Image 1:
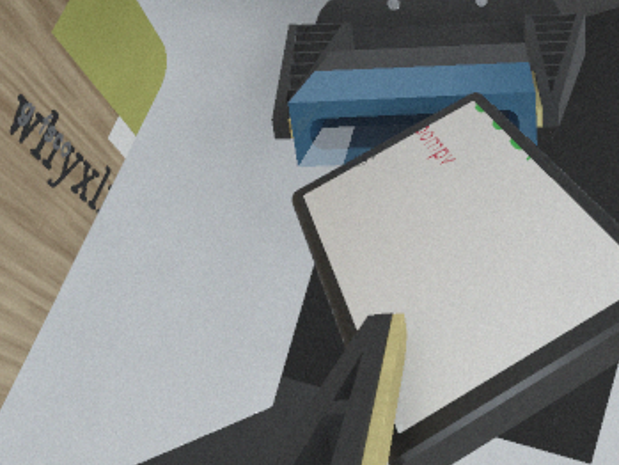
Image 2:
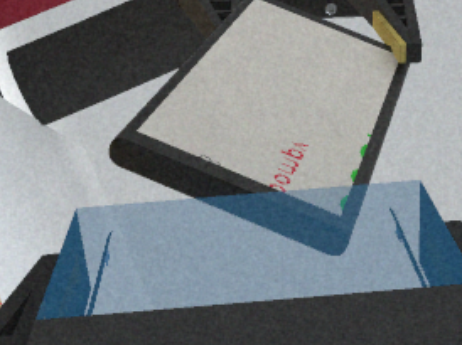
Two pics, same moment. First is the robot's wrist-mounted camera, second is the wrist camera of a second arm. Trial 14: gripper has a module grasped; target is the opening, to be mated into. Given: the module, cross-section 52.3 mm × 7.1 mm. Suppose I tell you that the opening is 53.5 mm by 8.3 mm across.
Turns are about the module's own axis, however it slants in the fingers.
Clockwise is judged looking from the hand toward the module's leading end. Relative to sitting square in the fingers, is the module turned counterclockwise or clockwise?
counterclockwise
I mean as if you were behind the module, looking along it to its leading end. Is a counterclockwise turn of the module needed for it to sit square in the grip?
no
